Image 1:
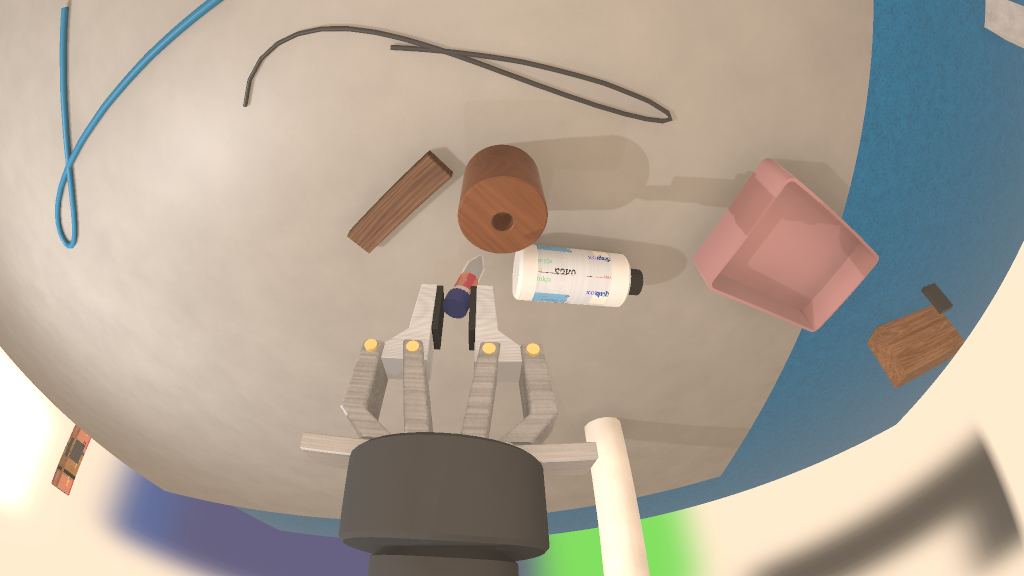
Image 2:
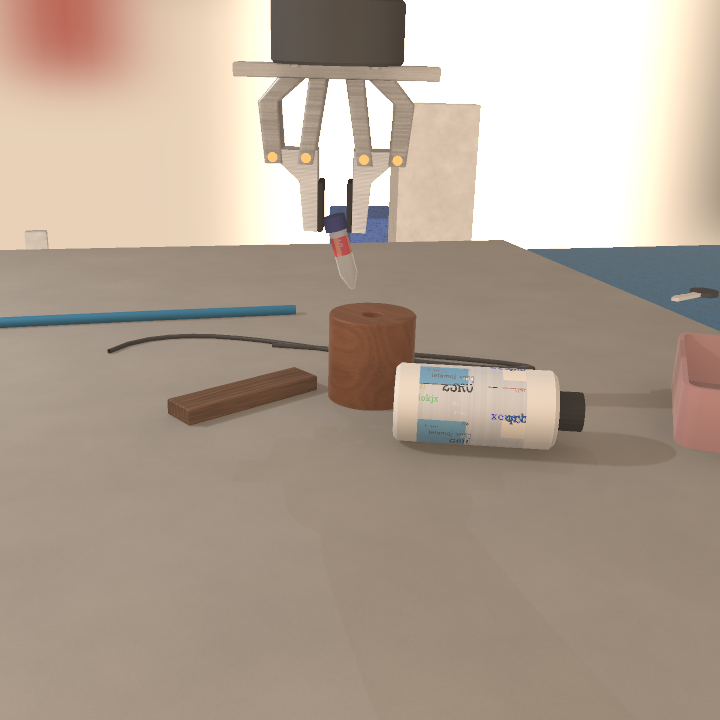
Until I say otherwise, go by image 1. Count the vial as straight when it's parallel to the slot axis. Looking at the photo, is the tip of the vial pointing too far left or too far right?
It's pointing too far right.
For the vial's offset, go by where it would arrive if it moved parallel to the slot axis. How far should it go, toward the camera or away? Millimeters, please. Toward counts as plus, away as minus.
+9.8 mm
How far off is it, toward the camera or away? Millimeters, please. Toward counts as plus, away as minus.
-9.8 mm
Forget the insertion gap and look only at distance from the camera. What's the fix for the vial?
Move it toward the camera.
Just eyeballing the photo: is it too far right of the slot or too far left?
It's too far left.
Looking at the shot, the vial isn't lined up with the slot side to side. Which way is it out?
Left
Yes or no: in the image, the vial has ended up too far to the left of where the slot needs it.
Yes
